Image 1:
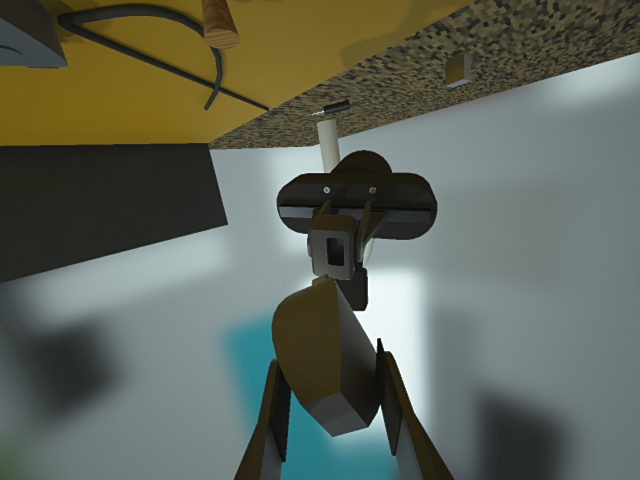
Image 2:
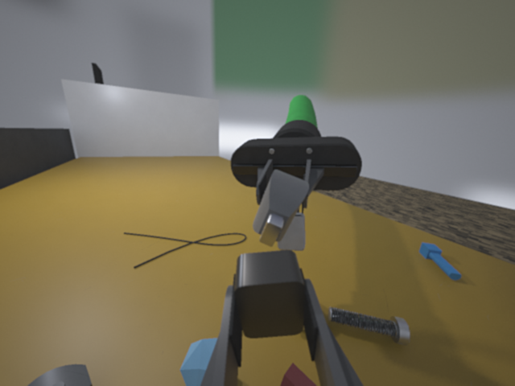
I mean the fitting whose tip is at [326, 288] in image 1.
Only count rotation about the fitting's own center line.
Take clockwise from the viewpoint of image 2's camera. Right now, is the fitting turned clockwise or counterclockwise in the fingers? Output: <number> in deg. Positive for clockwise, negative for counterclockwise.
23

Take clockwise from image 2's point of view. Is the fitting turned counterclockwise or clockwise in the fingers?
Clockwise

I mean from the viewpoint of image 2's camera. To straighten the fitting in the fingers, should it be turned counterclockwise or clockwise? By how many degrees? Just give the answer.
Counterclockwise, 23 deg
